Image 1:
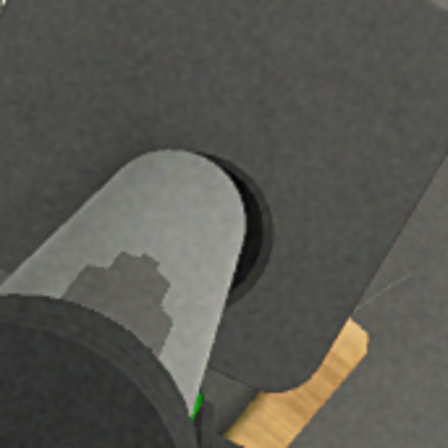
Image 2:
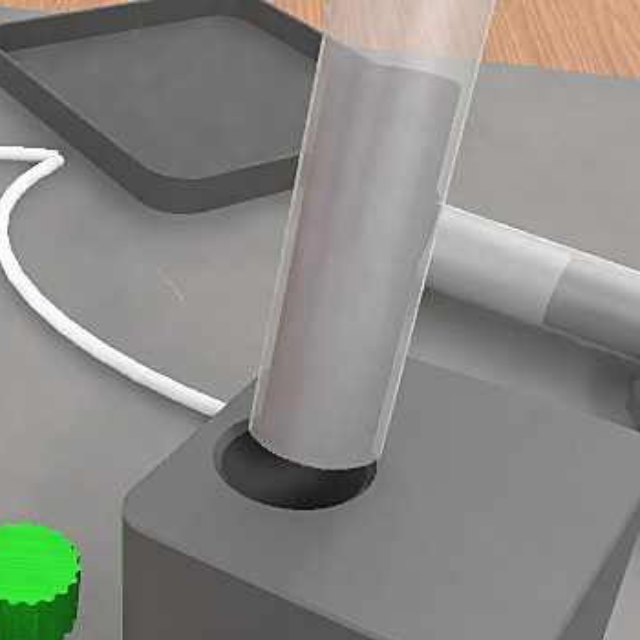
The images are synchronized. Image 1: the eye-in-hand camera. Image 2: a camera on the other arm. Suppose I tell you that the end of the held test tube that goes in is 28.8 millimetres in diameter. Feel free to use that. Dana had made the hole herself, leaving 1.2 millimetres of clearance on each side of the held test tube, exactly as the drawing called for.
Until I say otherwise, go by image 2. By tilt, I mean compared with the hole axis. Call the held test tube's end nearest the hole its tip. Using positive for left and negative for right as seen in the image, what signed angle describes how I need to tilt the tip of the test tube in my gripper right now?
-5°
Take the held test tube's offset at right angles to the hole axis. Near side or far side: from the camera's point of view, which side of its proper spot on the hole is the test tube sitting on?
Far side
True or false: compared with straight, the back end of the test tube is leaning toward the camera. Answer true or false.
false
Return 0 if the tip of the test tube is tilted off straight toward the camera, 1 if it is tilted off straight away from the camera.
0
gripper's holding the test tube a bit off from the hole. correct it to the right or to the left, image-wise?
to the left
